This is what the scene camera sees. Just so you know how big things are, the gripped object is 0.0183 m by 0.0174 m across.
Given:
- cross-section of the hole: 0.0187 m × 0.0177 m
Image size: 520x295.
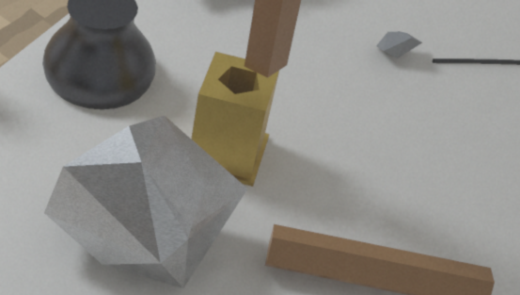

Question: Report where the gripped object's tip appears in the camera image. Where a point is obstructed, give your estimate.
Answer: [264, 60]
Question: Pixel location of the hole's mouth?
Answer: [239, 80]
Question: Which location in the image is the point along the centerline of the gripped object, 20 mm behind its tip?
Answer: [271, 27]
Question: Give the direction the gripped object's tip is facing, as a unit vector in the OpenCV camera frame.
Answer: [-0.02, 0.54, 0.84]
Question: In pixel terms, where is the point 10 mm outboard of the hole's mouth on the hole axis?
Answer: [243, 62]
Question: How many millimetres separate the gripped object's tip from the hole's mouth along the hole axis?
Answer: 13 mm
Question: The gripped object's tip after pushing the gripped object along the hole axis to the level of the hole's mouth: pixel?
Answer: [259, 84]
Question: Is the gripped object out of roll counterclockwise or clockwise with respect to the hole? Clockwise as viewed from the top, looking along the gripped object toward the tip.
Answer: Counterclockwise
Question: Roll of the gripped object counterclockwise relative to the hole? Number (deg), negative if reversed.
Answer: 21
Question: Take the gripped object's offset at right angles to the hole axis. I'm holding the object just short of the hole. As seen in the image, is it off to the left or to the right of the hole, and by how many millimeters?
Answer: To the right, 9 mm
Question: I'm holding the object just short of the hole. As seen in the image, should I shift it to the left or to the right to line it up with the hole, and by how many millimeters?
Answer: To the left, 9 mm
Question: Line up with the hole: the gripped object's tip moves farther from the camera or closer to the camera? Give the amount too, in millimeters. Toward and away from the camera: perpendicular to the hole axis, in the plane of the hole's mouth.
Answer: 0 mm
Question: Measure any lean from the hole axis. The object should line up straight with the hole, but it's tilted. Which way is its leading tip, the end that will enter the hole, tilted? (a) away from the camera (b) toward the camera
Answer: a
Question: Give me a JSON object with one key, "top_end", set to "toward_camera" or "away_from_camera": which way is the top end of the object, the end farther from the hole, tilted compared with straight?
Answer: {"top_end": "toward_camera"}
